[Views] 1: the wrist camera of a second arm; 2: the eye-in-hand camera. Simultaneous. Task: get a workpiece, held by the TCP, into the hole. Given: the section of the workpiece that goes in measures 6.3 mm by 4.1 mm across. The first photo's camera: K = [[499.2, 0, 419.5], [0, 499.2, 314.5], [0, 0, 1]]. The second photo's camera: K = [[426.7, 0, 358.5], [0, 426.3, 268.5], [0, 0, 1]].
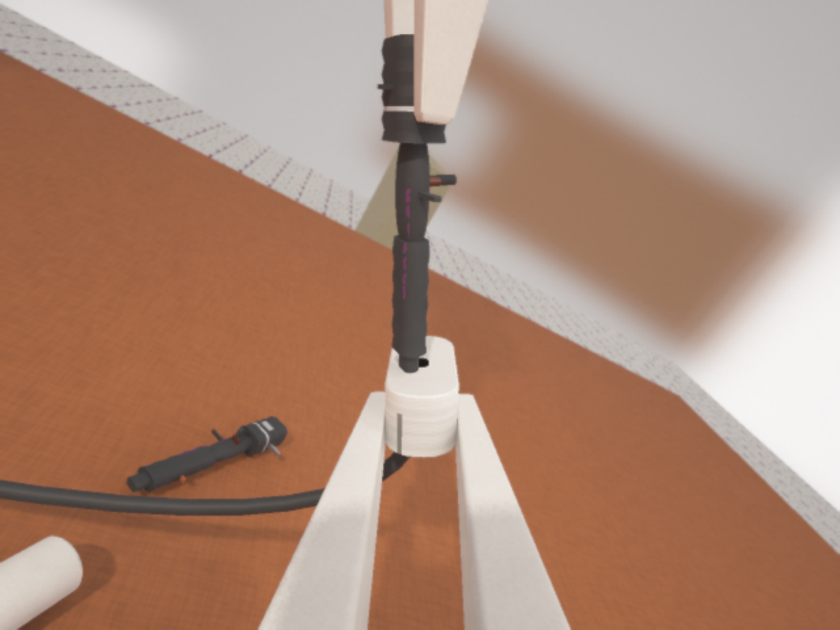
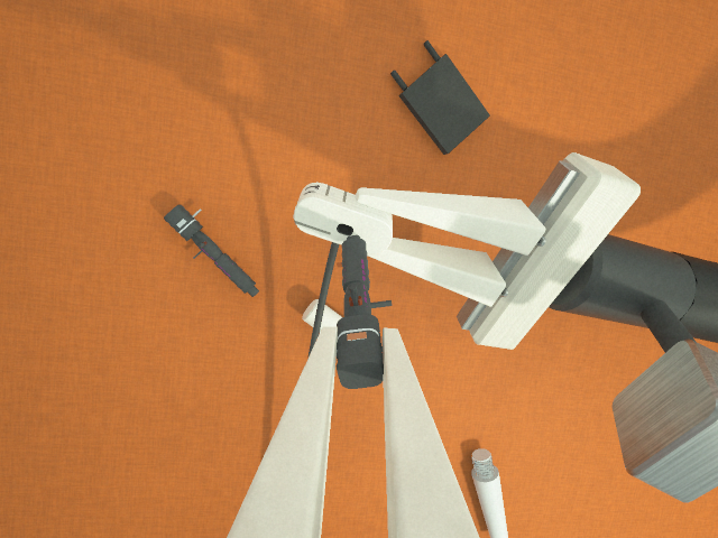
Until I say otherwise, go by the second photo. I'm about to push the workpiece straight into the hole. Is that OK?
Not yet. Swing the workpiece's rear end 5.3 degrees left, pivoting on its tip. Turn it 27.7 degrees clockwise, as seen from its rear end. Move the workpiece 4.3 mm left and 3.9 mm towards the camera. Then slide it straight in.
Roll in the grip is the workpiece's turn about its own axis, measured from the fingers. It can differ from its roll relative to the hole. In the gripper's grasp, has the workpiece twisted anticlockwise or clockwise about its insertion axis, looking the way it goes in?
Anticlockwise
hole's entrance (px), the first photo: x=419, y=362
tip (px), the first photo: x=408, y=367
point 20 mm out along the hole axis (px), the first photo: x=421, y=291
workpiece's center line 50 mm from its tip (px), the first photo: x=412, y=171
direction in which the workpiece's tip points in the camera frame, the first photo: [-0.03, 0.93, 0.37]
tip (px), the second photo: x=353, y=239
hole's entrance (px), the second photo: x=345, y=229
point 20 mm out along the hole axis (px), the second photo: x=341, y=254
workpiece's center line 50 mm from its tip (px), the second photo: x=357, y=315
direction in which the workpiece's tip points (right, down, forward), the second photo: [-0.04, -0.59, 0.81]
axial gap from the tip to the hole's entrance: 0.4 mm
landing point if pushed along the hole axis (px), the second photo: x=353, y=238
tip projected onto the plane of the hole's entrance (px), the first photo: x=408, y=369
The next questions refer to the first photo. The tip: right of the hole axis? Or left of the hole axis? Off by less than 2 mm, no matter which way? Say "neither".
left
